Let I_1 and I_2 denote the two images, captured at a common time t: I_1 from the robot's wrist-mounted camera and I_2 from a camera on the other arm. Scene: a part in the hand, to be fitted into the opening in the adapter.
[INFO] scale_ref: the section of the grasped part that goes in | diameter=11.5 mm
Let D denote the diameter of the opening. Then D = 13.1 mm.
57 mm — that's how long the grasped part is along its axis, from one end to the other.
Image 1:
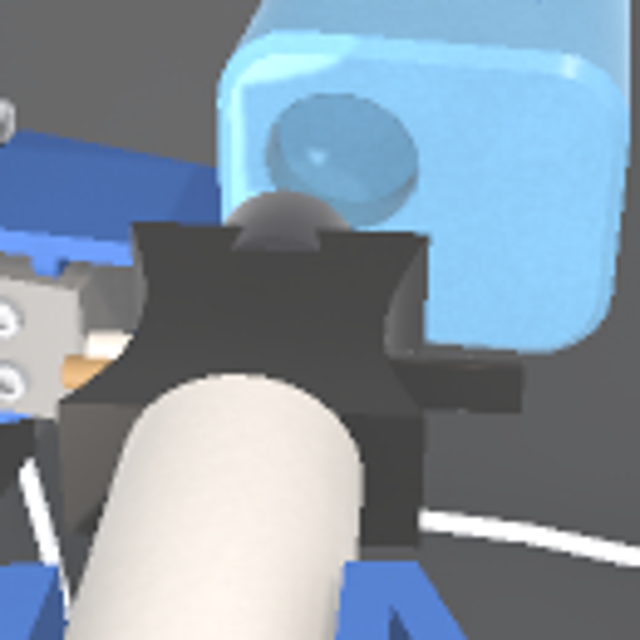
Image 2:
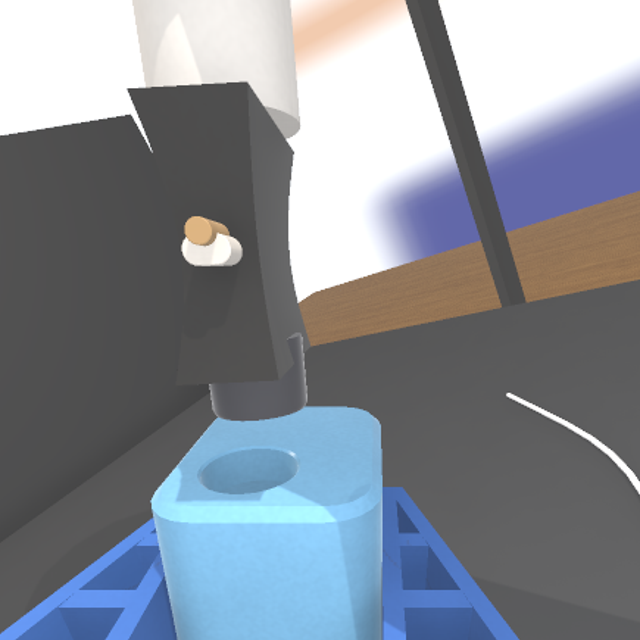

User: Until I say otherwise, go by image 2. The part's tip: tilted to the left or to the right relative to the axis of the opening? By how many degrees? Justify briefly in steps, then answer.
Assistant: Tip at (261, 407)
30 mm back along its center line: (230, 142)
If it were straight, that would be at (236, 135)
The difference has a component of 6.5 px to the left
At about 9.86 px/mm, that's 6.5 / 9.86 = 0.7 mm
Its back end leans asin(0.7 / 30) = 1° that way, so its tip points to the right
Answer: right, 1°
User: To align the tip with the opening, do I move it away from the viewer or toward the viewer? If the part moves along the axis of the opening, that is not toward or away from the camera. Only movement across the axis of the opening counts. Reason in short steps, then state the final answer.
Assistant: Image 2: tip at (261, 407), opening at (250, 467)
Image 1: tip at (287, 251), opening at (340, 165)
Let g be the gap along the axis, d the offset away from image 2's camera, and s the offset to the right in image 2
s ≈ 2.2 mm
In image 2 it looks 7.2 mm out along the axis: 0.89 g + 0.46 d - 0.01 s = 7.2
In image 1 it looks -1.8 mm across the axis (right is positive): 0.85 d + 0.53 s = -1.8
Solving: g = 9.9 mm, d = -3.5 mm
Answer: away
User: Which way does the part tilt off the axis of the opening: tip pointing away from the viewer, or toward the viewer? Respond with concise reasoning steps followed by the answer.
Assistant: If it were straight, the part would be seen about 69° from end-on
It's seen about 75° from end-on
Its back end leans 75 - 69 = 6° away from the viewer, so its tip points toward the viewer
Answer: toward
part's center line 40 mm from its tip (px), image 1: (225, 562)
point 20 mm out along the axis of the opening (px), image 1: (298, 285)
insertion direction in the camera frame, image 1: [0.10, -0.49, 0.86]
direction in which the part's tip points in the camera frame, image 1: [0.00, -0.46, 0.89]
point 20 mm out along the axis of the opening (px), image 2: (234, 323)
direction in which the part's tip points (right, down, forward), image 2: [0.05, 0.96, 0.26]
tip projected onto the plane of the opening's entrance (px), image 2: (268, 477)
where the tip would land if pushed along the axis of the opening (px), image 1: (308, 194)
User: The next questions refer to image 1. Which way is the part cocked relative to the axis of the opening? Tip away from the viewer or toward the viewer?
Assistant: away
